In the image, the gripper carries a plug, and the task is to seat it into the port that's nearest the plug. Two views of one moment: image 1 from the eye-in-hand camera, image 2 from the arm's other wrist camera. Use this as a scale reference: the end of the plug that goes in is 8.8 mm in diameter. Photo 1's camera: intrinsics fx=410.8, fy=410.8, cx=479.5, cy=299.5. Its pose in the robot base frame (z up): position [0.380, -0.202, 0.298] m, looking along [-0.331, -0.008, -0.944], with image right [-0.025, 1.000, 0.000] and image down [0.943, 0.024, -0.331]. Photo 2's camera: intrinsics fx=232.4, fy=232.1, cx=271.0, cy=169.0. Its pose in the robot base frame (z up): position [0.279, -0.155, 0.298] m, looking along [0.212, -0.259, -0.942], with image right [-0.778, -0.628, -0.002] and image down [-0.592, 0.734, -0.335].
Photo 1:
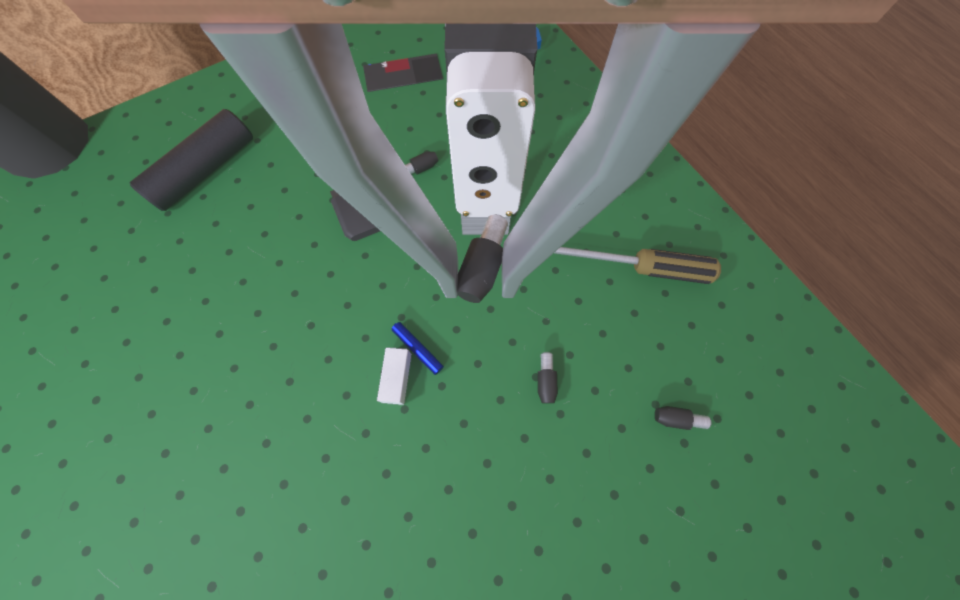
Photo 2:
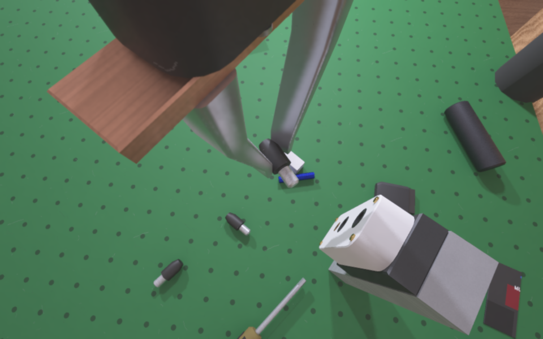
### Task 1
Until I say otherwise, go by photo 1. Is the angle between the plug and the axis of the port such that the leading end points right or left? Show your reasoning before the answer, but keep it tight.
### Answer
Leading end at (498, 218)
30 mm back along its center line: (474, 283)
If it were straight, that would be at (499, 287)
The difference has a component of 25.5 px left
At about 2.61 px/mm, that's 25.5 / 2.61 = 9.8 mm
Its back end leans asin(9.8 / 30) = 19° that way, so its leading end points right
=> Right
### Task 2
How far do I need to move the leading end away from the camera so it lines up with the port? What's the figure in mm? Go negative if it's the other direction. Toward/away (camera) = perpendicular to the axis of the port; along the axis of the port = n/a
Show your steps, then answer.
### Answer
Photo 1: leading end at (498, 218), port at (483, 126)
Photo 2: leading end at (294, 185), port at (359, 218)
Let g be the gap along the axis, d the offset away from photo 1's camera, and s the offset to the right in photo 1
s ≈ 6.1 mm
In photo 1 it looks 34.5 mm out along the axis: 0.74 g + 0.67 d - 0.01 s = 34.5
In photo 2 it looks 43.0 mm out along the axis: 0.98 g + 0.18 d - 0.07 s = 43.0
Solving: g = 43.7 mm, d = 3.3 mm
=> -3.3
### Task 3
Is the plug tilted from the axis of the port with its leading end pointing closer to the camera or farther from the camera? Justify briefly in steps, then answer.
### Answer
If it were straight, the plug would be seen about 60° from end-on
It's seen about 59° from end-on
Its back end leans 60 - 59 = 1° closer to the camera, so its leading end points farther from the camera
=> Farther
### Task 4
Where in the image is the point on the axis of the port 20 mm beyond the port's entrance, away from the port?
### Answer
(483, 165)
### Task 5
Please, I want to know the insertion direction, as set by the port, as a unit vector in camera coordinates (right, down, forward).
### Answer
[0.00, -0.94, 0.33]
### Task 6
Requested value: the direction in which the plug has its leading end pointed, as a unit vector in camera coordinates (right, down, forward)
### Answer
[0.33, -0.89, 0.33]
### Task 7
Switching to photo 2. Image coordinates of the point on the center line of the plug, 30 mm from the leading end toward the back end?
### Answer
(269, 149)
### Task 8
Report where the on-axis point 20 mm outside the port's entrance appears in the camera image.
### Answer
(331, 198)
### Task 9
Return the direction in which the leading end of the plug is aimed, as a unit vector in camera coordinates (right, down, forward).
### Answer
[0.55, 0.79, -0.26]
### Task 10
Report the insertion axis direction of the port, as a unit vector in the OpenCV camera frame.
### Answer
[0.79, 0.57, -0.21]
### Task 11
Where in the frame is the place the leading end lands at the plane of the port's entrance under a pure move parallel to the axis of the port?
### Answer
(352, 226)
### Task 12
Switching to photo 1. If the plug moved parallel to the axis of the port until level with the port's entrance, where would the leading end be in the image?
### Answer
(497, 132)
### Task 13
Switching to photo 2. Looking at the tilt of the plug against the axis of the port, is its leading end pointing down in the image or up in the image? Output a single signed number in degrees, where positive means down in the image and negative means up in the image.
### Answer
+18
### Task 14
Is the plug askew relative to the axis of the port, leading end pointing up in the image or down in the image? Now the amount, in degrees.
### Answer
Down, 18°
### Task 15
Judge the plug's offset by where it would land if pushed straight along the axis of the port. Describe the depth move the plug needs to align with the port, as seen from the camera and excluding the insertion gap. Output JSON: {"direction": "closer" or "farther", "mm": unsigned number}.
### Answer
{"direction": "closer", "mm": 1.2}
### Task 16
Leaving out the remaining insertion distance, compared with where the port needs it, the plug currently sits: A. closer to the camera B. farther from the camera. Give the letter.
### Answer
B
